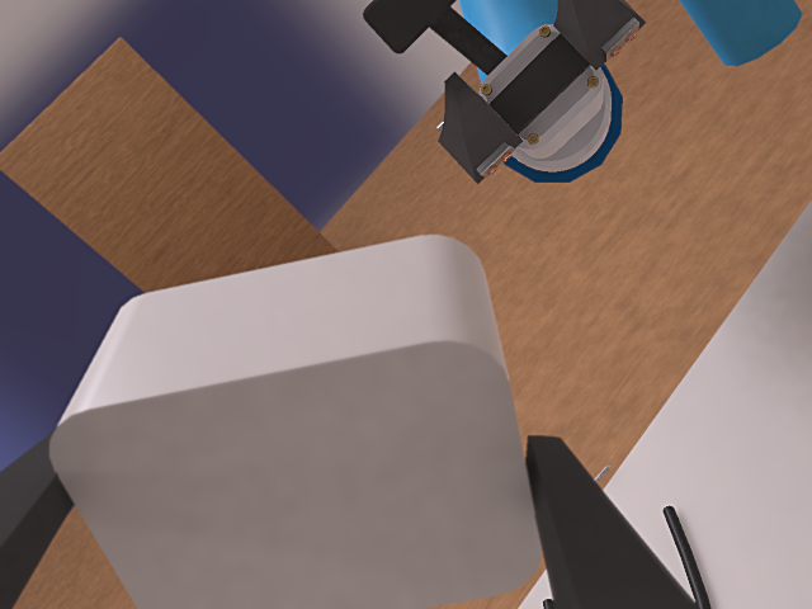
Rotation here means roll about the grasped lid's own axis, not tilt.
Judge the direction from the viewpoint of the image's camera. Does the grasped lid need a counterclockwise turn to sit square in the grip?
no

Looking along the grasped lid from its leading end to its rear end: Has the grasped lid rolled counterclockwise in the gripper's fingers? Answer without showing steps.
no

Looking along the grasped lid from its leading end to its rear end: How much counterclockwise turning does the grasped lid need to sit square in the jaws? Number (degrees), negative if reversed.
14.0
